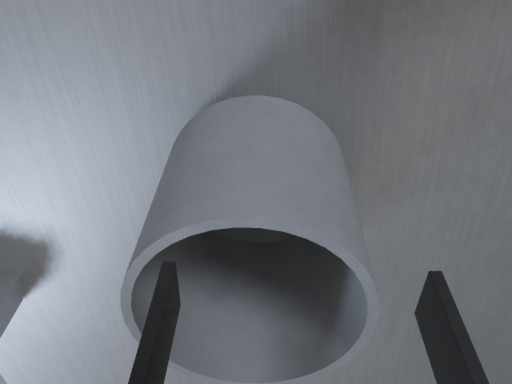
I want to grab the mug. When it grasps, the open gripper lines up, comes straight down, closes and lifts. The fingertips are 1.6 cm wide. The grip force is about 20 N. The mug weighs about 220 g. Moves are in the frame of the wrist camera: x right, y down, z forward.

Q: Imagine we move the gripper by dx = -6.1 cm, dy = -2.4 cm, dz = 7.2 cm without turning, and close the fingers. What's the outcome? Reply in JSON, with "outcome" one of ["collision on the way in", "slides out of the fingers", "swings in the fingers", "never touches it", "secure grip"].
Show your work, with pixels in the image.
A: Open fingertips: (60, 190) and (207, 195)
Their height above the table: 3.0 cm
Way in: clear.
The fingers overlap it by 5.3 cm from their tips.
Width at the pads: 0.5 cm
Once gripped, the pads press on it about 5° from head-on.
Weight: about 220 g
Center of mass: (252, 234), 4.1 cm horizontally from the middle of where it's gripped
The pads can hold that.
Answer: {"outcome": "secure grip"}

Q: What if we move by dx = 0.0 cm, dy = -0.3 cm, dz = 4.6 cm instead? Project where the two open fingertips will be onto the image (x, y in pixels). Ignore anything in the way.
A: (201, 248) and (372, 254)
